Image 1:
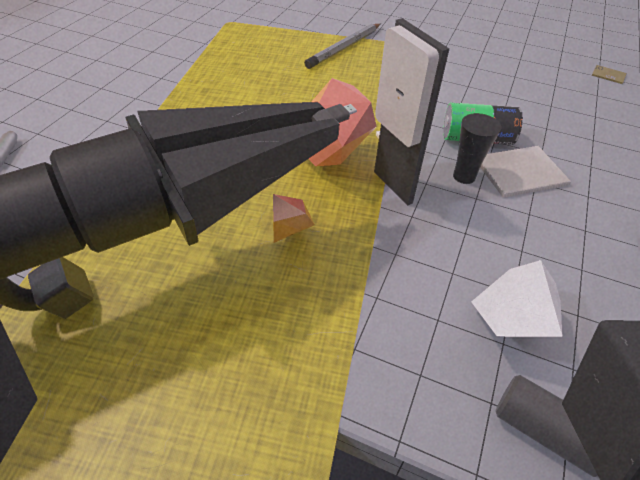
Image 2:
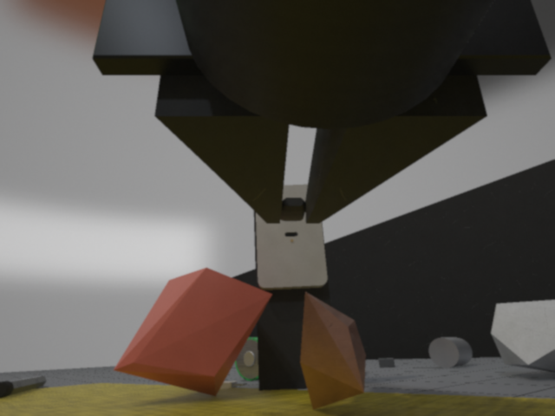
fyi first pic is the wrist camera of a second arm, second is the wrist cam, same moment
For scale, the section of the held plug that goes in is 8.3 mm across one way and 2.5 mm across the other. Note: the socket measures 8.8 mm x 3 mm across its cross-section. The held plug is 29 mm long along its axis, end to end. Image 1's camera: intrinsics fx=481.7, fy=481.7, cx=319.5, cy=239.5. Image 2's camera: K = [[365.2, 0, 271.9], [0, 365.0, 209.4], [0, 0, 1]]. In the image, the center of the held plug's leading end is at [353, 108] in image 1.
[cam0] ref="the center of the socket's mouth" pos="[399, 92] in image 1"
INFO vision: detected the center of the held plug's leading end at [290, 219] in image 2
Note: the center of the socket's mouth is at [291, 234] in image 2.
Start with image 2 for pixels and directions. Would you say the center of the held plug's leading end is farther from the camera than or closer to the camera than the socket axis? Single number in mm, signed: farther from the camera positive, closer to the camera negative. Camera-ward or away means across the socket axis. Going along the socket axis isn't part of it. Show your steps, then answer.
Image 2: leading end at [290, 219], socket at [291, 234]
Image 1: leading end at [353, 108], socket at [399, 92]
Let g be the gap along the axis, d the offset away from image 2's camera, and s the offset to the right in image 2
s ≈ -1.6 mm
In image 2 it looks 8.1 mm out along the axis: 0.31 g + 0.95 d + 0.01 s = 8.1
In image 1 it looks 31.0 mm out along the axis: 0.82 g - 0.45 d - 0.37 s = 31.0
Solving: g = 35.4 mm, d = -3.0 mm
Answer: -3.0

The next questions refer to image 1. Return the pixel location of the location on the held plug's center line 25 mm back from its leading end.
[320, 120]

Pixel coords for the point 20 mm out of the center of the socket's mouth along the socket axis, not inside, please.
[375, 99]

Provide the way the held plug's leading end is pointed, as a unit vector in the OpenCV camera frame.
[0.86, -0.39, 0.32]

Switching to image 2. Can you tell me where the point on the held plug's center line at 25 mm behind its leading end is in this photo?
[293, 204]

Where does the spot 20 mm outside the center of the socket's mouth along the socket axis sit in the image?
[292, 224]

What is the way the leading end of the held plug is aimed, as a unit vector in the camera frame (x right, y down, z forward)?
[0.00, 0.33, 0.94]

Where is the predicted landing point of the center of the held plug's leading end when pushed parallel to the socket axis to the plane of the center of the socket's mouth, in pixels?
[288, 238]

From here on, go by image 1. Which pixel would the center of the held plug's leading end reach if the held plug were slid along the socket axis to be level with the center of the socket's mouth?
[397, 93]

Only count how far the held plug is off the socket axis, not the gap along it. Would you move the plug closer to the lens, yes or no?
Yes

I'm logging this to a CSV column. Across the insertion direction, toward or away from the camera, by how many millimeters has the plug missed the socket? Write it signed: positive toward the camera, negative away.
-3.3
